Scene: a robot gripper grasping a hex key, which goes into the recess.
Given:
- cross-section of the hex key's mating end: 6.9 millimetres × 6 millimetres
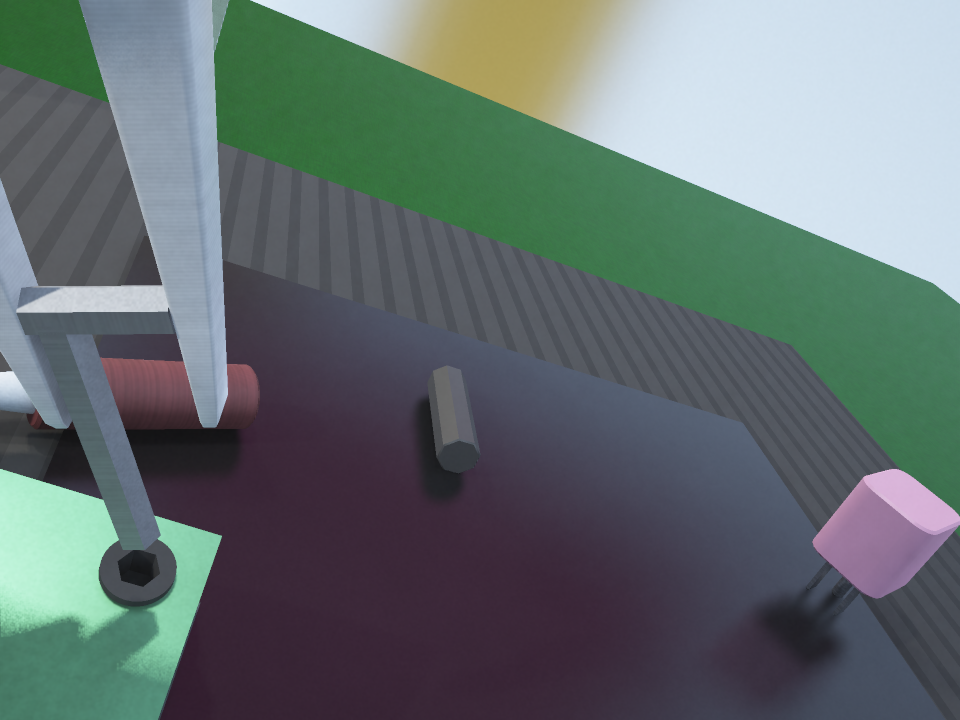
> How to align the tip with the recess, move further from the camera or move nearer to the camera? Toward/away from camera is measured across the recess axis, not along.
Further

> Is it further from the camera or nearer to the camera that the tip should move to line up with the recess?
Further

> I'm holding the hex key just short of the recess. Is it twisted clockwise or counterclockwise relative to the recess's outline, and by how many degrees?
Counterclockwise, 4 degrees.

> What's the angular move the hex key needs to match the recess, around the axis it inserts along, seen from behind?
4 degrees clockwise

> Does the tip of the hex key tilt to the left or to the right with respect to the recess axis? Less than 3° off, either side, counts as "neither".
Right

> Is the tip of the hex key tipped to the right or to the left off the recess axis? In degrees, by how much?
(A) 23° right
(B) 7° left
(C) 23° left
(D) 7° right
A

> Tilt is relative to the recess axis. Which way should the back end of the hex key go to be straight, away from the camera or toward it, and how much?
Toward the camera, 10 degrees.
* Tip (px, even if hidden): [140, 537]
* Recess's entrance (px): [138, 567]
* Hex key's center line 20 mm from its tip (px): [106, 446]
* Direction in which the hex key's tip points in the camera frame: [0.00, 0.78, 0.63]
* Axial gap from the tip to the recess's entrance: 15.4 mm
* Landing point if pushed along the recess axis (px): [128, 580]
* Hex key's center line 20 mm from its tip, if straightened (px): [158, 470]
